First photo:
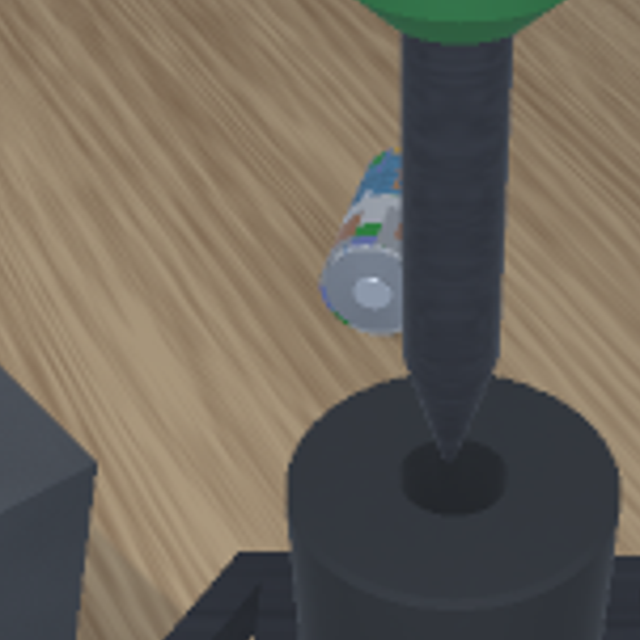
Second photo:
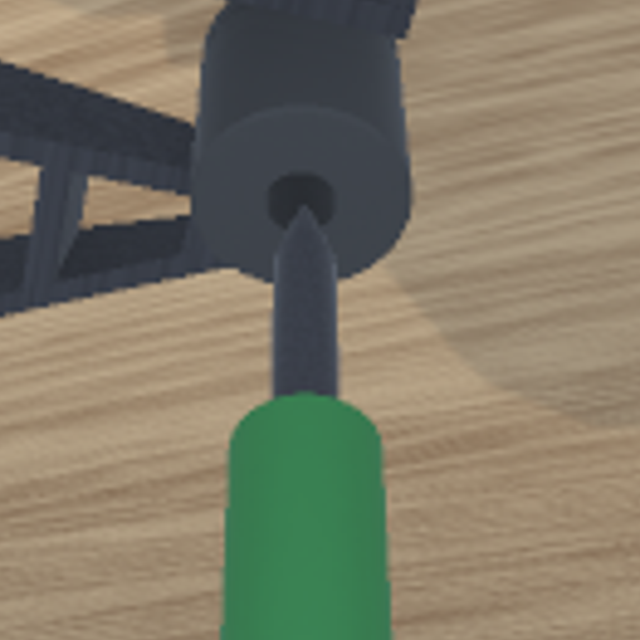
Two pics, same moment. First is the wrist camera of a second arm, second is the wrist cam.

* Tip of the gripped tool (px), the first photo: (448, 456)
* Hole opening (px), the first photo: (453, 476)
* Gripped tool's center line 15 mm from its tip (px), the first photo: (453, 221)
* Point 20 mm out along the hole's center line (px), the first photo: (459, 154)
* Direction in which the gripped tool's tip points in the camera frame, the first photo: [-0.02, 0.77, 0.63]
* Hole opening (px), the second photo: (301, 202)
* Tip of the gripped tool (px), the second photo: (304, 209)
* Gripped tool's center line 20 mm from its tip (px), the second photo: (305, 374)
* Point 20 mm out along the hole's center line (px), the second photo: (302, 364)
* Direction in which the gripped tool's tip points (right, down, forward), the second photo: [0.00, -0.73, 0.68]
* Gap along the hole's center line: 0.13 cm
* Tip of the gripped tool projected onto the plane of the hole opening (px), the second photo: (304, 200)
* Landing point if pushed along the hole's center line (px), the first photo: (448, 473)
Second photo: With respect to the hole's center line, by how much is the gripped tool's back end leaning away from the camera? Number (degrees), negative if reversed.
0.1
